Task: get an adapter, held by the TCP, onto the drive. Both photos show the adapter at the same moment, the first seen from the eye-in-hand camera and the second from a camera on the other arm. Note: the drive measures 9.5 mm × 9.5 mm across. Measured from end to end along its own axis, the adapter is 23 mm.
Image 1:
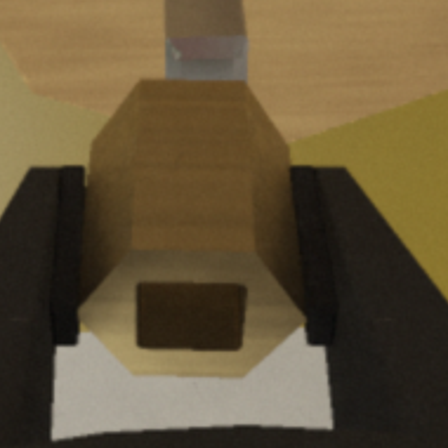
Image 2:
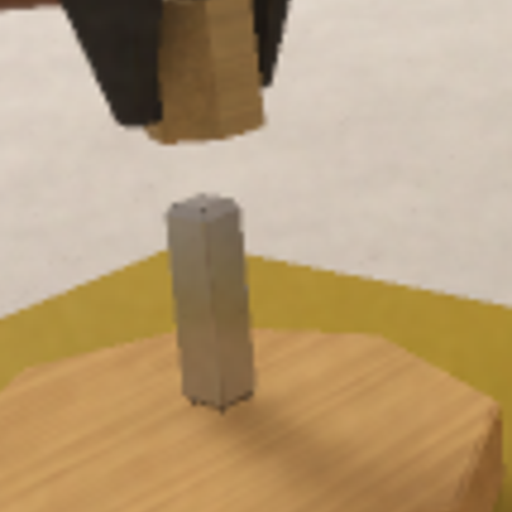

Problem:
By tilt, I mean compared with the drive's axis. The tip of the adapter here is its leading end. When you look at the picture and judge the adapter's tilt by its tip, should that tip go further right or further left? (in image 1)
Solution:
The tip should go further left.

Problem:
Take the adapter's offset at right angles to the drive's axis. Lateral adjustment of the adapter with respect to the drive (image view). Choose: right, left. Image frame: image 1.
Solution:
Right

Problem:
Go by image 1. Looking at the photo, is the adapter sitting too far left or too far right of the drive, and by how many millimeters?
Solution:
Too far left, 2.4 mm

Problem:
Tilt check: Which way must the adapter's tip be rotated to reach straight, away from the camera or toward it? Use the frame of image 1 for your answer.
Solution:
The tip must be rotated 4° away from the camera.

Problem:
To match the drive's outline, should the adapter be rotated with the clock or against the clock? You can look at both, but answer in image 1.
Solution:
against
